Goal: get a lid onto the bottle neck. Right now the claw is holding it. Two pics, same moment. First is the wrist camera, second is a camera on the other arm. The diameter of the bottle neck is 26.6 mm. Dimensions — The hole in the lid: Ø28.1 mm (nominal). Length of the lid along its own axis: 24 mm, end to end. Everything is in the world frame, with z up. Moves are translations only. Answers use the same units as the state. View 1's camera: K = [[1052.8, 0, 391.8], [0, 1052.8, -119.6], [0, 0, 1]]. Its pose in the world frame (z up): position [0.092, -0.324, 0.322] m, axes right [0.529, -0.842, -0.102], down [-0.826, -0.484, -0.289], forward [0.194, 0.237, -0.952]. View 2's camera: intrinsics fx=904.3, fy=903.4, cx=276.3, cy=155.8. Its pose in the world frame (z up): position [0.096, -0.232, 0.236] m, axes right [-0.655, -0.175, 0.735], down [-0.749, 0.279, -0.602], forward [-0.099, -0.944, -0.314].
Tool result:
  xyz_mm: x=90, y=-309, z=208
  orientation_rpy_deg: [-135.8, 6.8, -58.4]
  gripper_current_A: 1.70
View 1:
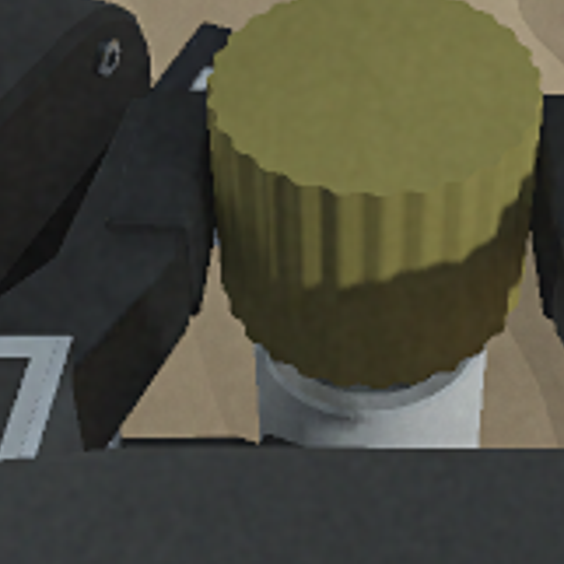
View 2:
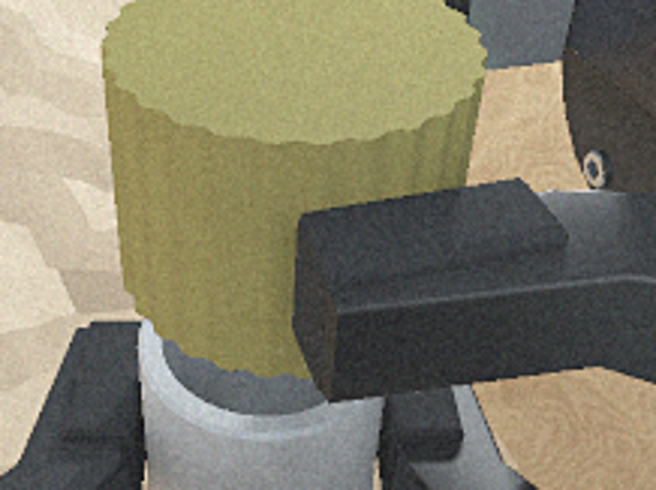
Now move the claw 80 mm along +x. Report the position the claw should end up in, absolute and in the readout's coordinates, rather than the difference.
x=170, y=-309, z=208

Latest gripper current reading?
1.70 A
